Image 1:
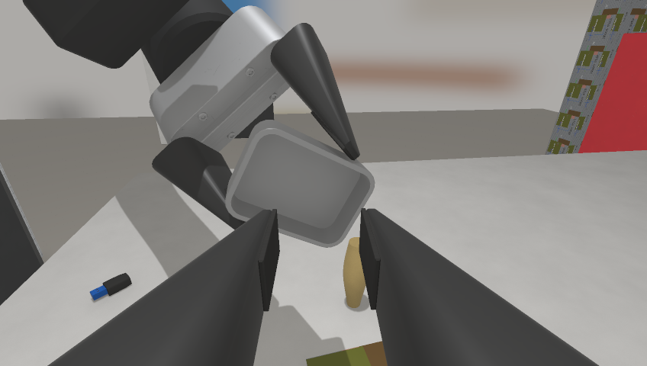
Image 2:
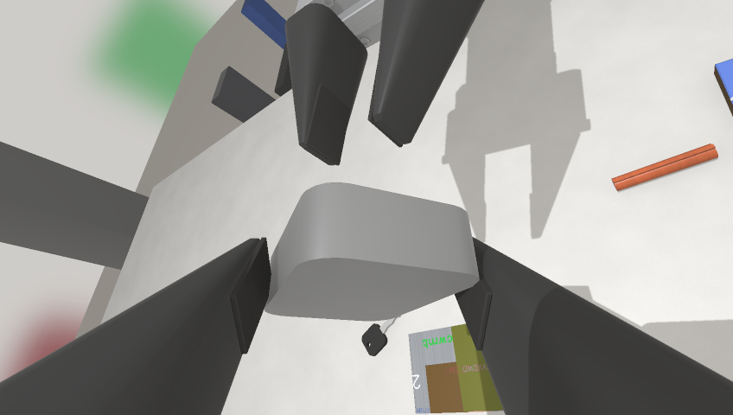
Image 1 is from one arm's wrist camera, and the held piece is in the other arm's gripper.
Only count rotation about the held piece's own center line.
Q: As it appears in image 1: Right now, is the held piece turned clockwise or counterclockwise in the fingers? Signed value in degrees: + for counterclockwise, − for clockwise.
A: 22

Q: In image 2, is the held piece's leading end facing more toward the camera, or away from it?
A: Away

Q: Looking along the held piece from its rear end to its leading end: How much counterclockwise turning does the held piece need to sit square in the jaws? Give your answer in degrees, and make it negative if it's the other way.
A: 22

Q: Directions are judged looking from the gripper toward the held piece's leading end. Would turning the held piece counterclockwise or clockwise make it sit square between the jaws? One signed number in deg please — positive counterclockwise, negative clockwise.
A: 22

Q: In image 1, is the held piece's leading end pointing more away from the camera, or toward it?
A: Toward
